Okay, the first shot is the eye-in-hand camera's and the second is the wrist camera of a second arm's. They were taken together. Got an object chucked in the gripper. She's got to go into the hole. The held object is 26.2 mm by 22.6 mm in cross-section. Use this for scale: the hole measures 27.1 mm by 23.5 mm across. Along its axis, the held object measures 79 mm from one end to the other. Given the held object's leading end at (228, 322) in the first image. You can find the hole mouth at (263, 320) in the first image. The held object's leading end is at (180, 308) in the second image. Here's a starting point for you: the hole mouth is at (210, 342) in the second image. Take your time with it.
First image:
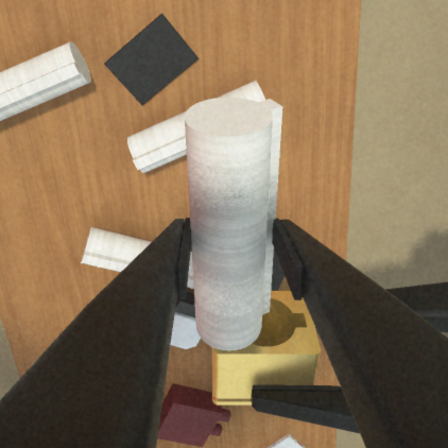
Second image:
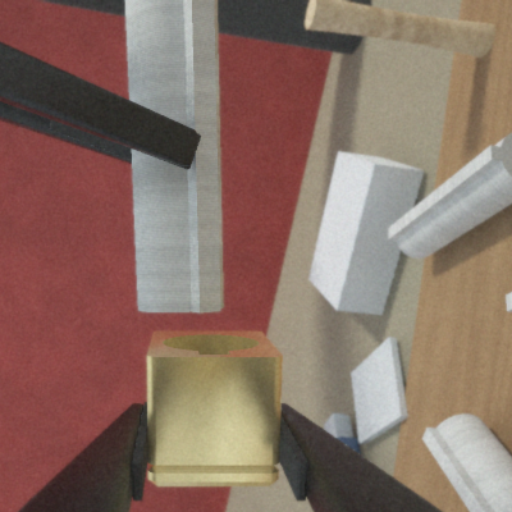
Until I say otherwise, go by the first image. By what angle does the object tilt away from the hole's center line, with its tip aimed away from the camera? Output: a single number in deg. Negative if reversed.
2.0
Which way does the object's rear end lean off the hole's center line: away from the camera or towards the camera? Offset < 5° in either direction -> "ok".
ok
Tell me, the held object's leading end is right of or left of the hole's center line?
left
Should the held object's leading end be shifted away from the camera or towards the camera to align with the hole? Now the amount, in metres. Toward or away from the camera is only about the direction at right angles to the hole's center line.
away, 0.0088 m
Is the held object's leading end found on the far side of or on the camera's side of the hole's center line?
camera's side
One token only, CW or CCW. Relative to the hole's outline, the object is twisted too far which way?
CCW
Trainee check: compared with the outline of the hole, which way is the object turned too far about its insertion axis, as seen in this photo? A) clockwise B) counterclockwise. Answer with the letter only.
B
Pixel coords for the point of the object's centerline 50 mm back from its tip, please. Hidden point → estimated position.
(228, 206)
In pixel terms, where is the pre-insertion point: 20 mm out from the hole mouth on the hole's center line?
(267, 279)
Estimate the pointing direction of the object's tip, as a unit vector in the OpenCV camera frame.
[0.02, 0.84, 0.54]
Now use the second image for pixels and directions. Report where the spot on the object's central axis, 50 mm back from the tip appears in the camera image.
(174, 110)
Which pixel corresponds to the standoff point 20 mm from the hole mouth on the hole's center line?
(211, 259)
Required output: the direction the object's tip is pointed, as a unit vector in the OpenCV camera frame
[0.03, 0.99, 0.15]
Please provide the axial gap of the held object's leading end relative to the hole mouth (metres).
0.0068 m
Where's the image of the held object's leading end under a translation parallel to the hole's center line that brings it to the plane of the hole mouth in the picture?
(180, 333)
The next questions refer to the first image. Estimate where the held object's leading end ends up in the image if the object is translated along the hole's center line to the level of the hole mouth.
(228, 336)
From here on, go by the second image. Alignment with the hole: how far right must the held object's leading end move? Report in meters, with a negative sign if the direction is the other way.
0.0076
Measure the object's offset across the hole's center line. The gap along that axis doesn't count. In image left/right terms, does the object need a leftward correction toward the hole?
No
